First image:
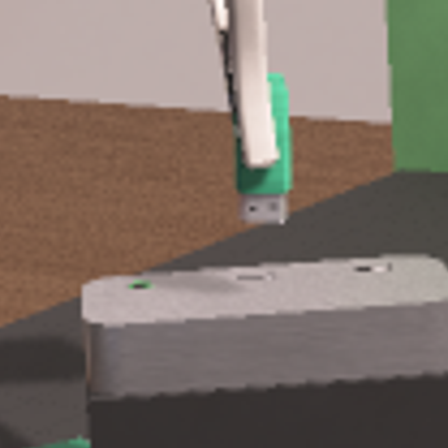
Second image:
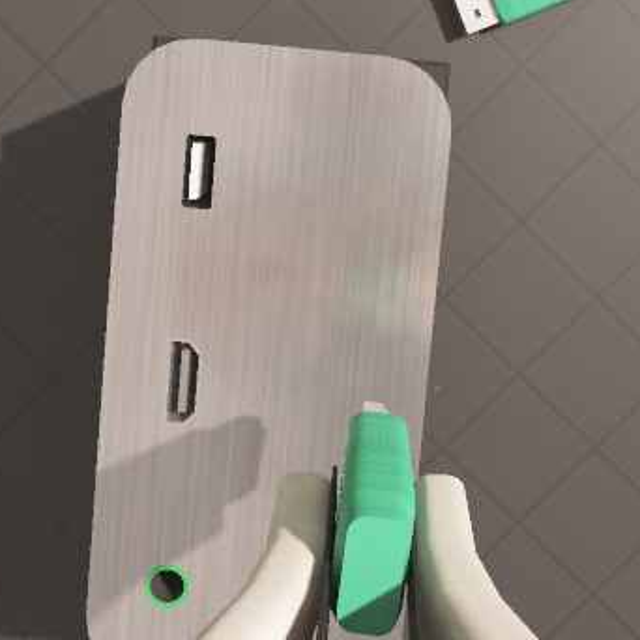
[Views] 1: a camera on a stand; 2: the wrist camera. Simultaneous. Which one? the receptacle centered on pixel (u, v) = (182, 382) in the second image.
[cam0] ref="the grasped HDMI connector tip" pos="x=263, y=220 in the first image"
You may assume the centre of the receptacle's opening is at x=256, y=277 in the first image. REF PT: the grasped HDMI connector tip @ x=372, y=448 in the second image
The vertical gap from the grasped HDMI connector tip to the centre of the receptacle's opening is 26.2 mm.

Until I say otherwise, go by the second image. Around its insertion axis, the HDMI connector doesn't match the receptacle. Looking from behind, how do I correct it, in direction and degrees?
Counter-clockwise by 2°

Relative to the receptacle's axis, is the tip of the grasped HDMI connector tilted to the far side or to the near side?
Far side

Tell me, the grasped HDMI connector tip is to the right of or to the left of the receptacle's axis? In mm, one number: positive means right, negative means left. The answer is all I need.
32.2

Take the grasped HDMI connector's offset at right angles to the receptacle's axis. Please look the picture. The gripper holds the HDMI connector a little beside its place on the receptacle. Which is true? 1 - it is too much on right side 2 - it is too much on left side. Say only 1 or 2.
1
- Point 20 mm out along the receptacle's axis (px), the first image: x=252, y=215
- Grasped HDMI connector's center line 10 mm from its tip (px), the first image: x=262, y=187
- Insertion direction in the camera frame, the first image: [0.07, 0.99, 0.13]
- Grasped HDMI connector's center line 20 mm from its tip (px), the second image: x=372, y=496
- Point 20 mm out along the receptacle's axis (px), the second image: x=159, y=420
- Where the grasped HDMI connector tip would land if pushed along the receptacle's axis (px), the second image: x=372, y=394
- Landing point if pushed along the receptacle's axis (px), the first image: x=268, y=305

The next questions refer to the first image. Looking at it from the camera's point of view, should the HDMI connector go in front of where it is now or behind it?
behind

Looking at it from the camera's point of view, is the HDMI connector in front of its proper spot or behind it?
front
